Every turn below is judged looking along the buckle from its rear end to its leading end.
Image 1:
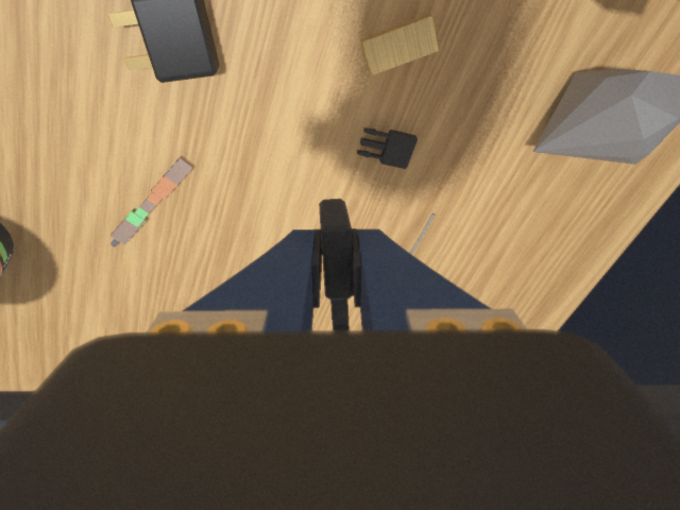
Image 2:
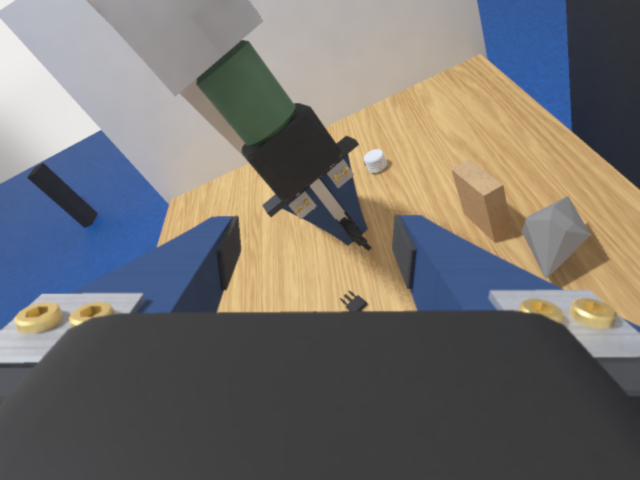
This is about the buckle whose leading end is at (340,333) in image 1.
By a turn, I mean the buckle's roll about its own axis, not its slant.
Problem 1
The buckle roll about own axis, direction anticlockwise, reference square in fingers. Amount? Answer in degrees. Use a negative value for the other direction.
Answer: 3
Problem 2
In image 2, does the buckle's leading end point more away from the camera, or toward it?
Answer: toward
